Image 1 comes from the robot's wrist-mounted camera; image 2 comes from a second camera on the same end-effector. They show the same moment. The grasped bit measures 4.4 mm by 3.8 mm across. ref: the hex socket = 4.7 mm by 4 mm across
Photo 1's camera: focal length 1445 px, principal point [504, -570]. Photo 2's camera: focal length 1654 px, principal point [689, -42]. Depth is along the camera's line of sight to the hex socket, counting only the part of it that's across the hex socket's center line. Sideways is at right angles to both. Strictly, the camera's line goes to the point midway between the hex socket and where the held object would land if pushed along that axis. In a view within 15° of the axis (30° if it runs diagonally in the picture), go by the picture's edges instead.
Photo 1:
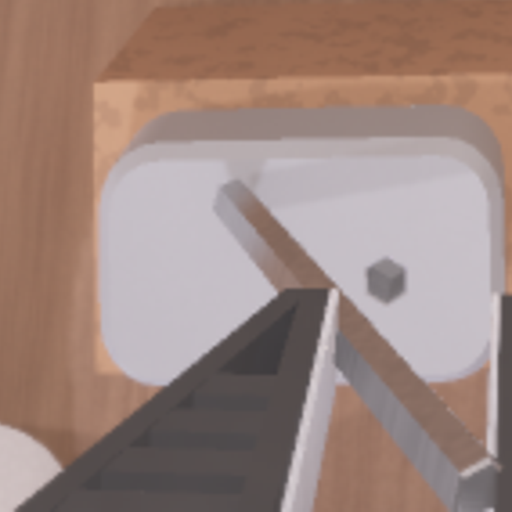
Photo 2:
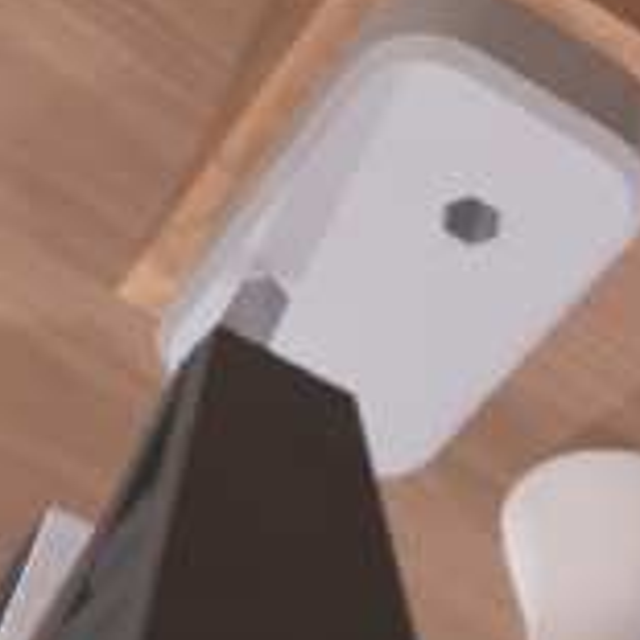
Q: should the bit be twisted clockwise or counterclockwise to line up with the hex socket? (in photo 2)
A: counterclockwise

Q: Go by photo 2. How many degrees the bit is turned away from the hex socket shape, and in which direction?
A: 18° clockwise

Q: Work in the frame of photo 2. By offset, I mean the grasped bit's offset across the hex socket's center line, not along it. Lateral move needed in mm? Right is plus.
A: 13 mm

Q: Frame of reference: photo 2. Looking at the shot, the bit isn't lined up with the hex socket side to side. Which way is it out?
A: Left

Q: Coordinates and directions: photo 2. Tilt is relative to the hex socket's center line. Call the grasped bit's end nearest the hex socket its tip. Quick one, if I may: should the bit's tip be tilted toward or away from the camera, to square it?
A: Toward

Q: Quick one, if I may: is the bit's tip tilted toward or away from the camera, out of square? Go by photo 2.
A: Away

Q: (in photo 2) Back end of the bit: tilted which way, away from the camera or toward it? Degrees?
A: Toward the camera, 26°

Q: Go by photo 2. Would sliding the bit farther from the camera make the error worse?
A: Yes
